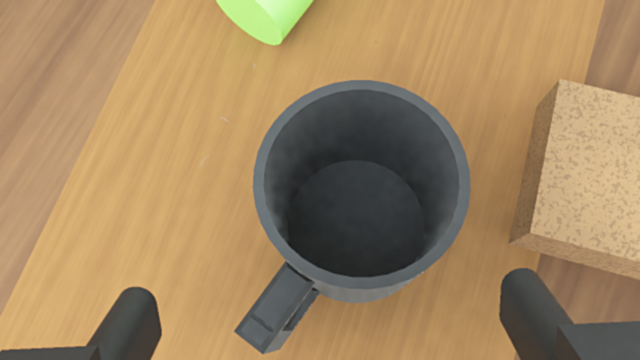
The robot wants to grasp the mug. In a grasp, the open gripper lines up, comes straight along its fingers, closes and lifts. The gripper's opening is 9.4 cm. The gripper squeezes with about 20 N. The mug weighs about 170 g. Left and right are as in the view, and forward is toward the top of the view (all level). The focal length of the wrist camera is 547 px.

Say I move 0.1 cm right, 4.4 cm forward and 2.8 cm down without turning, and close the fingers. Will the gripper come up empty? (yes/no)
no
